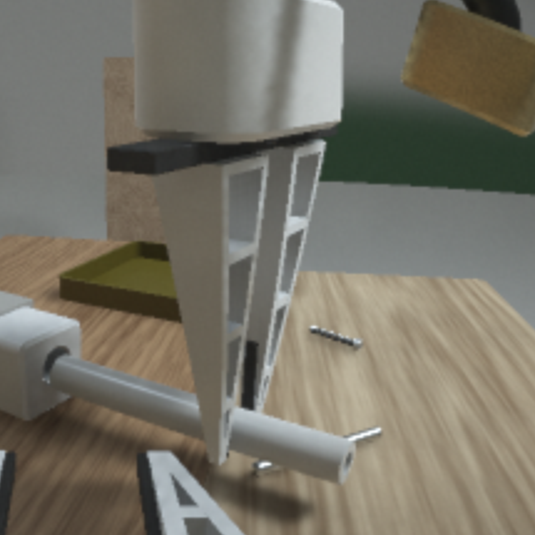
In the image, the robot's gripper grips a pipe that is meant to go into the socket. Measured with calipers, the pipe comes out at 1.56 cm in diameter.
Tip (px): [62, 372]
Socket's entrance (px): [57, 366]
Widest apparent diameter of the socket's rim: 37 px
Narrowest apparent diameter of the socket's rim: 23 px
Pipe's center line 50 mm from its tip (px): [162, 405]
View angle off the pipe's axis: 52.7°
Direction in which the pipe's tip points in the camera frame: [-0.78, -0.19, 0.60]
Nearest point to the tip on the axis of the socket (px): [64, 368]
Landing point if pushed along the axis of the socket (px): [55, 370]
